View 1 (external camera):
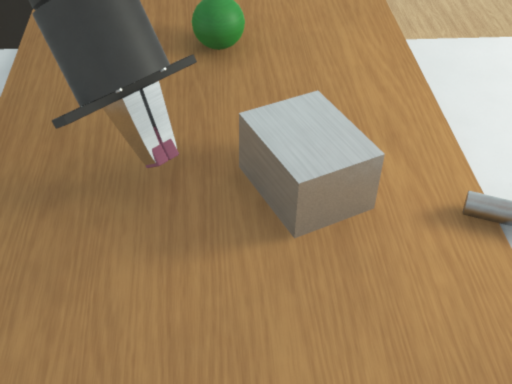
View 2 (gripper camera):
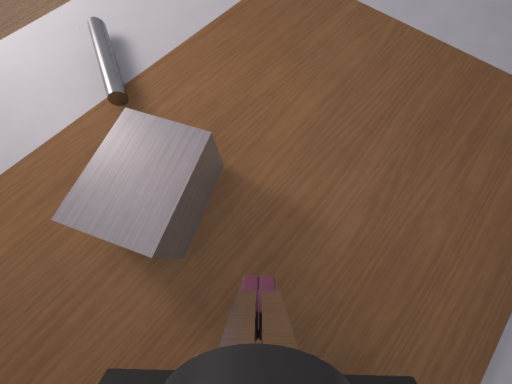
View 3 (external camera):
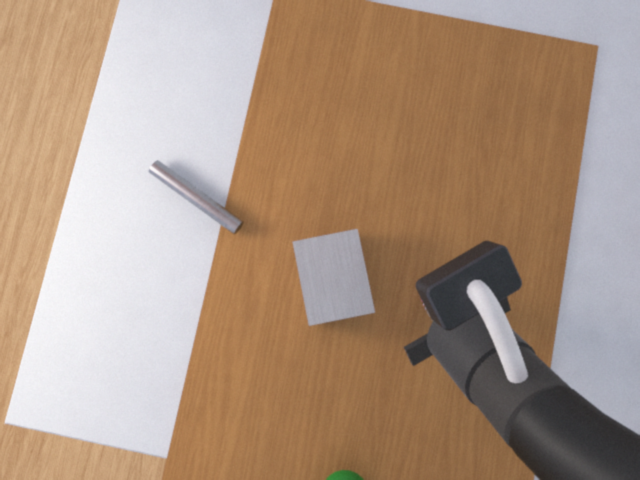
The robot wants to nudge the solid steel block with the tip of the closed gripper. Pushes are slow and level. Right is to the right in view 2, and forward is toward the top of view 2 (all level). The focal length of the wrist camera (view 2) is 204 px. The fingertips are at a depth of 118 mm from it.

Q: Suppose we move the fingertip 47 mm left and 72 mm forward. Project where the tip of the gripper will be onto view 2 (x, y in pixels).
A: (191, 174)

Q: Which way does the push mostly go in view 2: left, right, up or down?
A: up

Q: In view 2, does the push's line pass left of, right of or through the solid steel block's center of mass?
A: Right of it

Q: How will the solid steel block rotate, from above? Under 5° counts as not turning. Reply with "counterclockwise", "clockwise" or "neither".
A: counterclockwise

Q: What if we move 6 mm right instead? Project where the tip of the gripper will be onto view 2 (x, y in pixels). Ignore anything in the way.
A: (268, 288)
